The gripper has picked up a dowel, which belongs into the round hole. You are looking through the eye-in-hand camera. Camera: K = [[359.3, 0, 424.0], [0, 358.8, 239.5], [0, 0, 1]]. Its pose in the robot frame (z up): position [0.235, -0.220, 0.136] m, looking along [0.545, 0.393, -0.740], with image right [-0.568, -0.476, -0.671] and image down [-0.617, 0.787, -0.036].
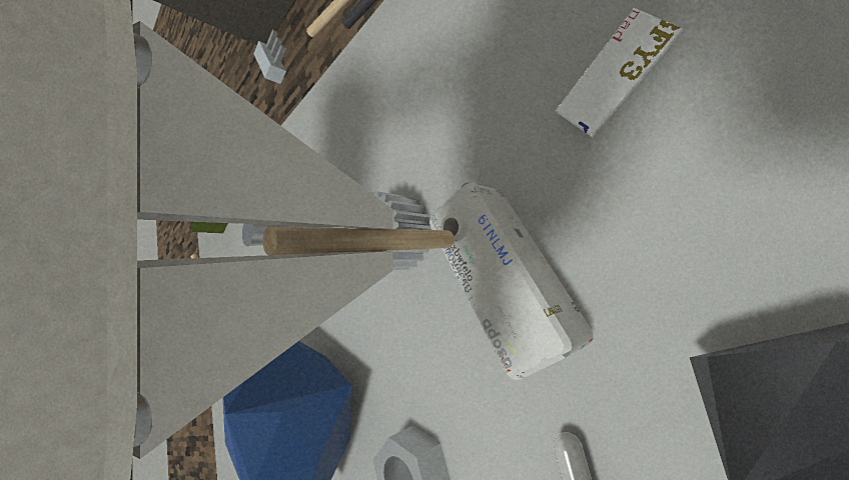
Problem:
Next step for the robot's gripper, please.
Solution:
Swing the dowel's back end 2° up in the image and 2° away from the camera, pivoting on its leading end. Move the dowel 4.7 mm up in the image and 0.5 mm away from the camera. Then slide it straight in.
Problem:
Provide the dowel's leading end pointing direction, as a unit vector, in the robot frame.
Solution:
[0.06, -0.01, -1.00]
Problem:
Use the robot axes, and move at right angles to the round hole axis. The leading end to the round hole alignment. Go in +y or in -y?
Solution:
-y
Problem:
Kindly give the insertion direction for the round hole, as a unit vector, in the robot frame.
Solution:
[0.00, 0.00, -1.00]
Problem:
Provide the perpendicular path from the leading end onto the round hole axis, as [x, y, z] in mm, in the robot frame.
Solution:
[3.0, -3.6, 0.0]
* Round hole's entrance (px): x=450, y=227
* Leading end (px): x=446, y=239
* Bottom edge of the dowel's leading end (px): x=446, y=248
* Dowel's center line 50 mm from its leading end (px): x=338, y=240
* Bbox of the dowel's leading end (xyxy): [439, 230, 454, 248]
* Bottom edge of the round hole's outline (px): x=449, y=237
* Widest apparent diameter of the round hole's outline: 20 px
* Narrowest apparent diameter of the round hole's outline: 15 px
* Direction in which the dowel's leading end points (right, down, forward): [0.64, -0.01, 0.77]
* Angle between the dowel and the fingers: 14°
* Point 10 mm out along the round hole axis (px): x=433, y=225
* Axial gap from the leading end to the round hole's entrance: 2.4 mm
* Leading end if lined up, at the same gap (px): x=446, y=226
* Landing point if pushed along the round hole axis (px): x=450, y=239
